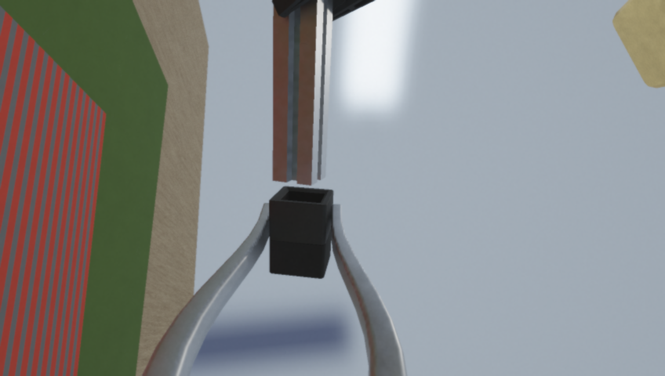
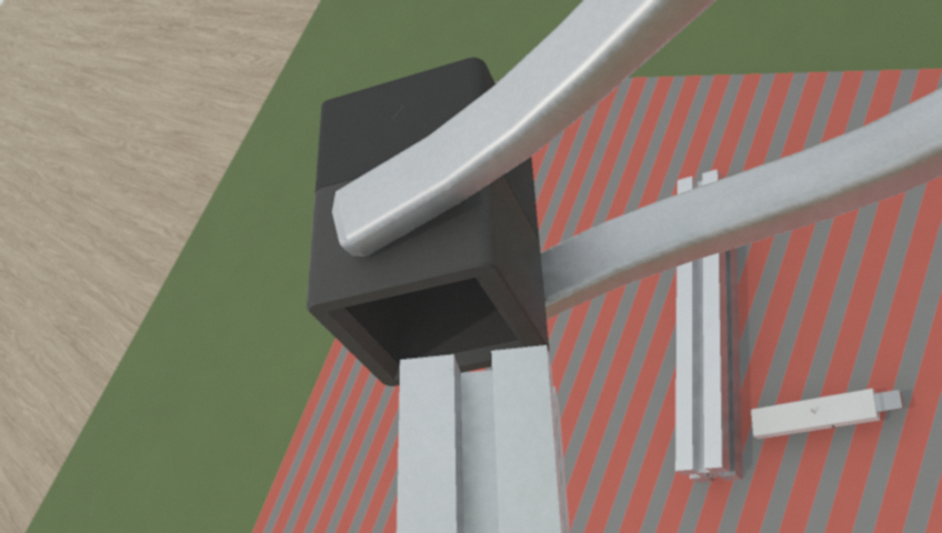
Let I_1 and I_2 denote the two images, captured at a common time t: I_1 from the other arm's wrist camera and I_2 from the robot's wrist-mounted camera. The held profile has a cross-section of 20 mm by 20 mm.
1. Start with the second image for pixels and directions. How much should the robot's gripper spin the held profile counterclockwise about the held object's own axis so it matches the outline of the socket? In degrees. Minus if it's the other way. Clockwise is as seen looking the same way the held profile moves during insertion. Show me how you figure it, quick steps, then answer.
Across its tip, its midline runs from [415, 391] to [553, 378]
Matched to the socket, that would run from [419, 397] to [550, 372]
So it's rolled about 11° clockwise
Answer: 11
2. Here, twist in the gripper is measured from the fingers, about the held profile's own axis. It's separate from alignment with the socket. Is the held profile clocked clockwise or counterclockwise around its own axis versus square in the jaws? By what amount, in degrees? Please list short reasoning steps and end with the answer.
Across its tip, its midline runs from [415, 391] to [553, 378]
Square in the fingers, that would run from [414, 387] to [553, 382]
So it's rolled about 8° counterclockwise
Answer: 8° counterclockwise
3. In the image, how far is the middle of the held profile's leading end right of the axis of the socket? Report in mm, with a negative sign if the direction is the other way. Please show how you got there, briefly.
Tip at [484, 385], socket at [433, 332]
Gap along the axis ≈ 10.3 mm
Pushed straight in, it lands at [481, 323]
Its miss has a component of 47.7 px right
Scale that way ≈ 6.63 px/mm
Offset = 47.7 / 6.63 = 7.2 mm
Answer: 7.2
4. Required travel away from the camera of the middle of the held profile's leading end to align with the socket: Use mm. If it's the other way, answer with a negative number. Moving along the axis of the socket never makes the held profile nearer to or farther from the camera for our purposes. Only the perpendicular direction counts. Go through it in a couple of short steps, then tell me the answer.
The second image: tip at [484, 385], socket at [433, 332]
The first image: tip at [300, 178], socket at [303, 194]
Let g be the gap along the axis, d the offset away from the second image's camera, and s the offset to the right in the second image
s ≈ 7.2 mm
In the second image it looks 7.7 mm out along the axis: 0.87 g + 0.5 d - 0.01 s = 7.7
In the first image it looks -1.8 mm across the axis (right is positive): -0.85 d - 0.52 s = -1.8
Solving: g = 10.2 mm, d = -2.3 mm
Answer: 2.3
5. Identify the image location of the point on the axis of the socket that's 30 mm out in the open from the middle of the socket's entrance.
[436, 527]
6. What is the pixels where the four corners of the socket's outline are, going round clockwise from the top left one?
[341, 314], [473, 284], [519, 349], [399, 373]
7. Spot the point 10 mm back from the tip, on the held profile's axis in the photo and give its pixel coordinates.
[486, 450]
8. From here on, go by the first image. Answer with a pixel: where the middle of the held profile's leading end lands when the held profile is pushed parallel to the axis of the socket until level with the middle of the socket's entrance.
[299, 198]
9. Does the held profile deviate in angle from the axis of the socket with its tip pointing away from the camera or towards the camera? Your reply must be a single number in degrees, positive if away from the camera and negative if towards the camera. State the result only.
-1
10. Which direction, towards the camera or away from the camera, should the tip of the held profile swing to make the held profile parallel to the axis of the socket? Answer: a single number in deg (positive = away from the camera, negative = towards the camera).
1
